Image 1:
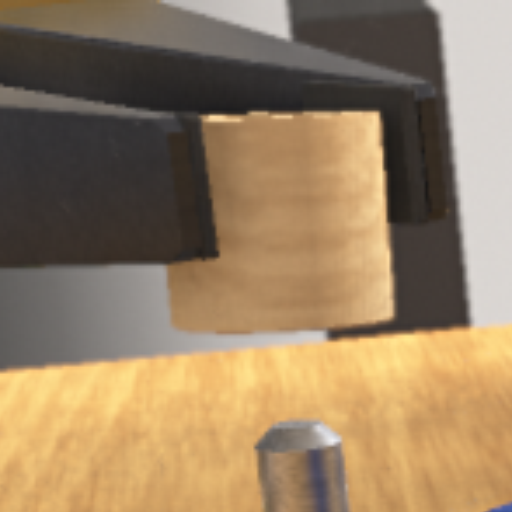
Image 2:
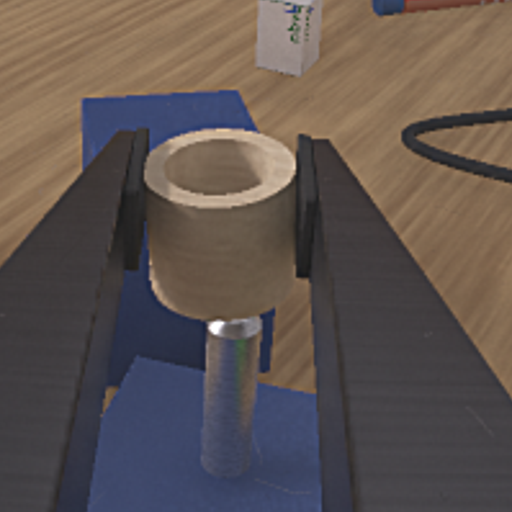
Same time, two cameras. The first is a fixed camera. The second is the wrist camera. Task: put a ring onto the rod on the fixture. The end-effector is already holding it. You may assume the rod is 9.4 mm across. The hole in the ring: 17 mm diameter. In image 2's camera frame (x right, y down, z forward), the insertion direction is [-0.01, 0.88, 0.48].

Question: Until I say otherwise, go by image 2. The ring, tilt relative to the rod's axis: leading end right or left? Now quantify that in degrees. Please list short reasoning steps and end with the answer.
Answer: Leading end at (223, 278)
20 mm back along its center line: (219, 172)
If it were straight, that would be at (228, 170)
The difference has a component of 9.3 px left
At about 6.51 px/mm, that's 9.3 / 6.51 = 1.4 mm
Its rear end leans asin(1.4 / 20) = 4° that way, so its leading end points right
So: Right, 4°
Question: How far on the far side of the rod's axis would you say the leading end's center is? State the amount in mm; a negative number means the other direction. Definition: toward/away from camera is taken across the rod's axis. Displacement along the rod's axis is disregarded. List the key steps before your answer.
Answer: Image 2: leading end at (223, 278), rod at (235, 313)
Image 1: leading end at (283, 322), rod at (295, 424)
Let g be the gap along the axis, d the offset away from image 2's camera, and s the offset to the right in image 2
s ≈ -2.3 mm
In image 2 it looks 5.6 mm out along the axis: 0.81 g + 0.59 d = 5.6
In image 1 it looks 10.7 mm out along the axis: 0.98 g - 0.16 d - 0.09 s = 10.7
Solving: g = 10.0 mm, d = -4.3 mm
So: -4.3
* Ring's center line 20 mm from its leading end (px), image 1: (267, 128)
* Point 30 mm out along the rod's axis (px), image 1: (259, 133)
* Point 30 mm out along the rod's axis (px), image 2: (243, 159)
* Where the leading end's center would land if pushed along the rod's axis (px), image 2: (220, 326)
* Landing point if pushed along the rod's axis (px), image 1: (294, 416)
